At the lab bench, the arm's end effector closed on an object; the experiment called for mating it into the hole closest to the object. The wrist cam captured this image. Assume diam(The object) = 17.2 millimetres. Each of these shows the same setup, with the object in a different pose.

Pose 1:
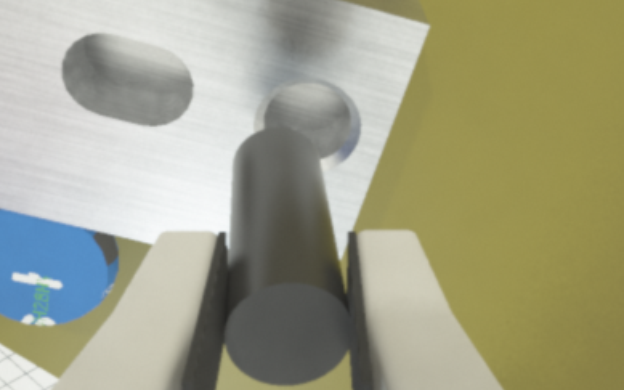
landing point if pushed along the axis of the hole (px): [280, 126]
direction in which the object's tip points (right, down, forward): [-0.08, -0.37, 0.92]

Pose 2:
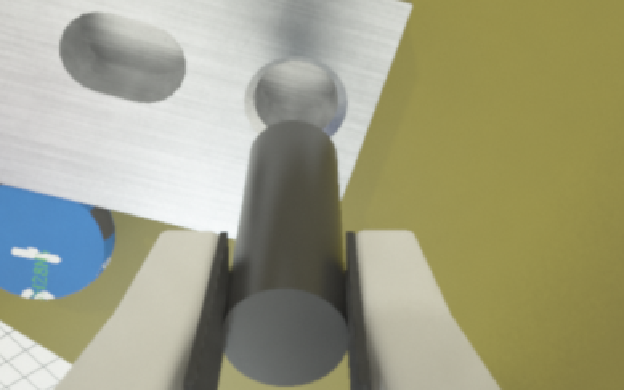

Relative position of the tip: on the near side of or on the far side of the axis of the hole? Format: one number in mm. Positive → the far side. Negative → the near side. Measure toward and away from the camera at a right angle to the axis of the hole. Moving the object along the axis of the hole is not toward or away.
0.0
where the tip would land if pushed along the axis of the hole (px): [296, 104]
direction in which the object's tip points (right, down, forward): [0.00, -0.42, 0.91]

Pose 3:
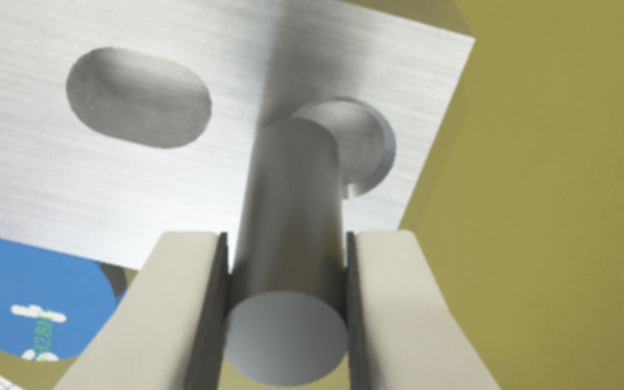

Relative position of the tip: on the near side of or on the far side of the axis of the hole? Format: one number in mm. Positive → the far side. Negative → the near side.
0.2
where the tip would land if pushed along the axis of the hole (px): [295, 151]
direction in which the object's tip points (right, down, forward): [0.01, -0.44, 0.90]
